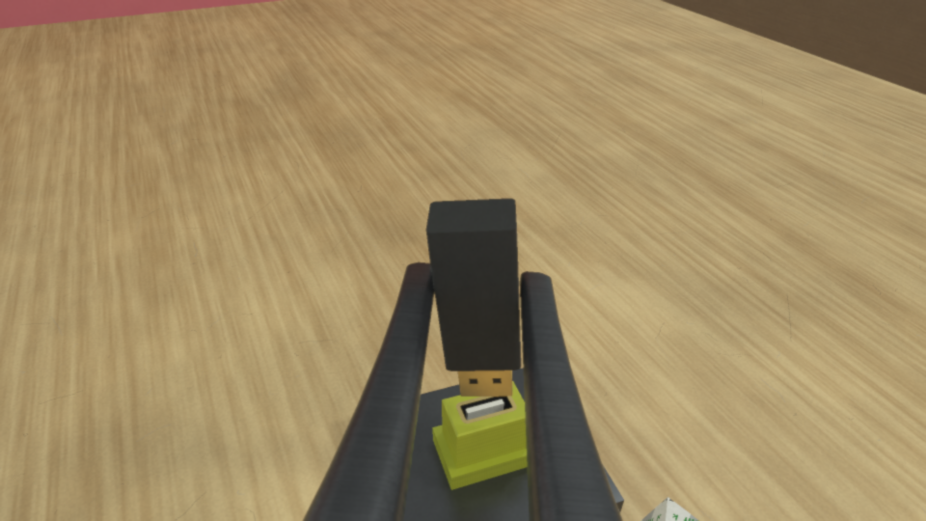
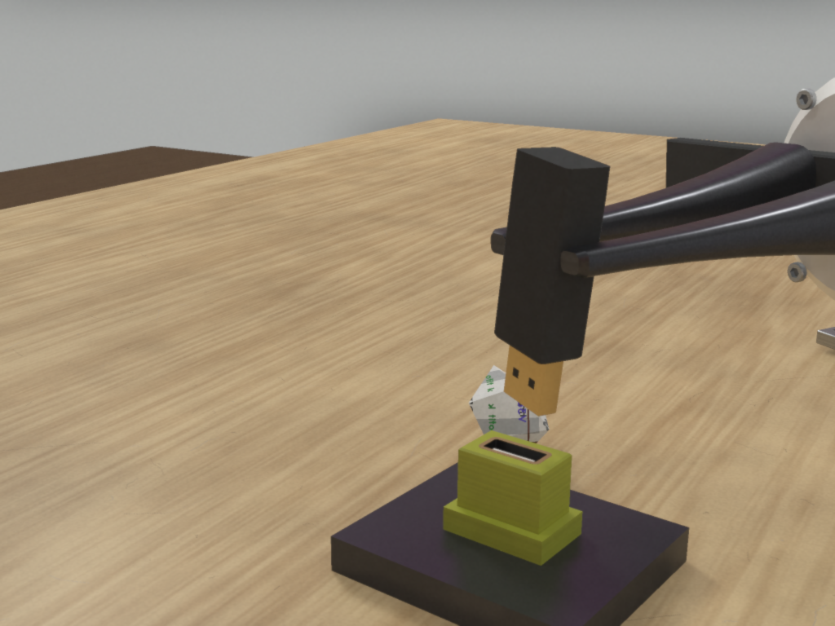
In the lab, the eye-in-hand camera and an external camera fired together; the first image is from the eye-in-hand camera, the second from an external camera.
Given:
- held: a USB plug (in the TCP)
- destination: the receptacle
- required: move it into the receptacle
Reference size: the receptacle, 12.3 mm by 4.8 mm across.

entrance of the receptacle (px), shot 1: (486, 406)
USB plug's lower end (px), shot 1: (486, 389)
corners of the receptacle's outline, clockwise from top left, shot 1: (459, 405), (505, 393), (513, 407), (466, 420)
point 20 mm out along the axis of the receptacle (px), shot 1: (489, 349)
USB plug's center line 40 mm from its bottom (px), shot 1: (475, 255)
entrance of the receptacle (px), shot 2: (514, 450)
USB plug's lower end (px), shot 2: (529, 402)
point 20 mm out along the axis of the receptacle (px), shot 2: (518, 355)
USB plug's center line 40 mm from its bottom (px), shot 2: (555, 207)
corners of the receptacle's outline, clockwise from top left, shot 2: (482, 446), (495, 438), (547, 454), (535, 462)
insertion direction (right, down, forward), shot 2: [-0.01, 0.95, 0.30]
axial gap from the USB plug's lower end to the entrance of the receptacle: 9.7 mm
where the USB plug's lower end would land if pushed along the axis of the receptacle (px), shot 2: (527, 447)
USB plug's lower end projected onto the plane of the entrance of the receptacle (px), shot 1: (485, 416)

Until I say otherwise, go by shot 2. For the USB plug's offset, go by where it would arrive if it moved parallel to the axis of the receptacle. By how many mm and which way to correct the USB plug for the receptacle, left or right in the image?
2.4 mm left

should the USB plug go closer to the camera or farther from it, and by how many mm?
closer to the camera, 1.6 mm

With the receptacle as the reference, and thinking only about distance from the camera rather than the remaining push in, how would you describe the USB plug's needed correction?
Closer to the camera

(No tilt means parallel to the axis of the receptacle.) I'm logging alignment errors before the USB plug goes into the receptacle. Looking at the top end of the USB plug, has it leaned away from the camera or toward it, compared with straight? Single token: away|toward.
toward

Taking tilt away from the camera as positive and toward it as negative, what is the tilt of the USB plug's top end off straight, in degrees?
-3°

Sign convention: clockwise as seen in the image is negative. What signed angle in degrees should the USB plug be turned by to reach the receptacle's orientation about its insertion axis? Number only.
22

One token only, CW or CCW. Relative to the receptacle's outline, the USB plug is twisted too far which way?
CW

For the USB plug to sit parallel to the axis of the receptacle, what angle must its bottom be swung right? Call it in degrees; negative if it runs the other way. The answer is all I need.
5

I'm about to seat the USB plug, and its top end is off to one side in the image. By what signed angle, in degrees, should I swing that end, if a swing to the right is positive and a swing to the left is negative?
-5°
